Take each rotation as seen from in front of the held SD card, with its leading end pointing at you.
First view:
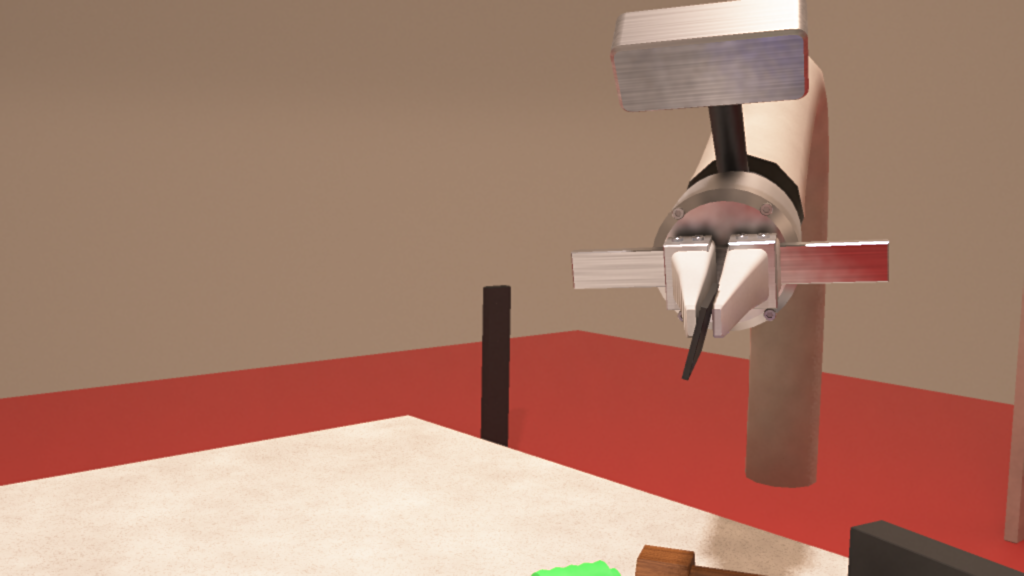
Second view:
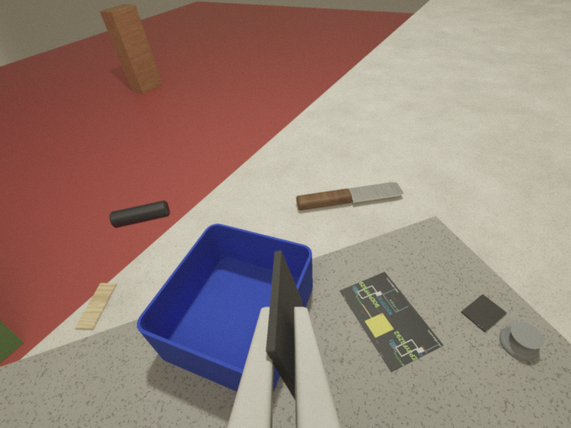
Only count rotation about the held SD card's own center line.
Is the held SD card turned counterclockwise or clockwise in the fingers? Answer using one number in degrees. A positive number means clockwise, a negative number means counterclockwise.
17
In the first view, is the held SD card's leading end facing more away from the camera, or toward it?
Toward
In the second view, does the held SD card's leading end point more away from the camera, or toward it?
Away
